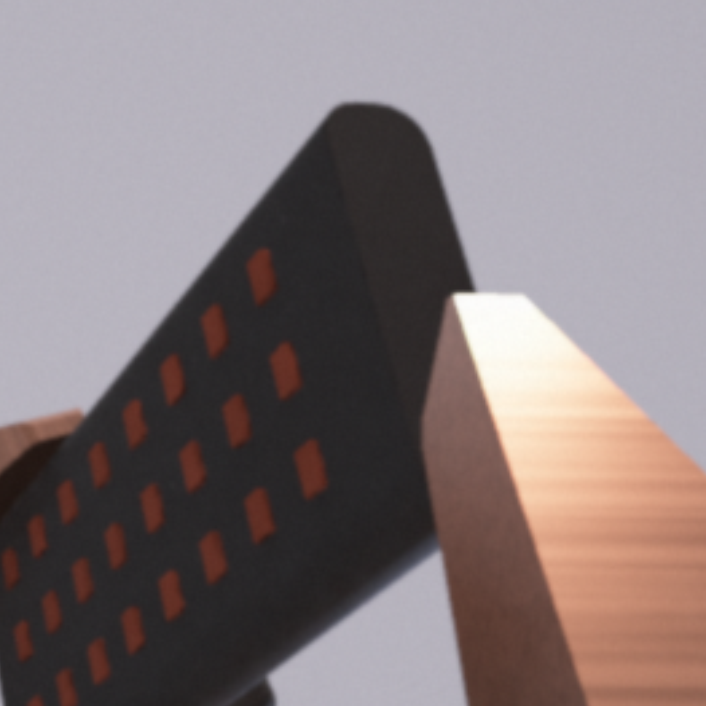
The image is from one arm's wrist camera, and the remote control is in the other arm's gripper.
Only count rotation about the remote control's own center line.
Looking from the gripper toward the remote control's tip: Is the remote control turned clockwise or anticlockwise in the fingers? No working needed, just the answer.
Anticlockwise

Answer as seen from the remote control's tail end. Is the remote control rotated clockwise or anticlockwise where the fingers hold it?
Anticlockwise

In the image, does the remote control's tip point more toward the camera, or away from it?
Toward

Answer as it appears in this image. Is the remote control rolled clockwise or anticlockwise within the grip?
Clockwise

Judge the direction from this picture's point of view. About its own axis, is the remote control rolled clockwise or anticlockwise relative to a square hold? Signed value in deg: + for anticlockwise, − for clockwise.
-17
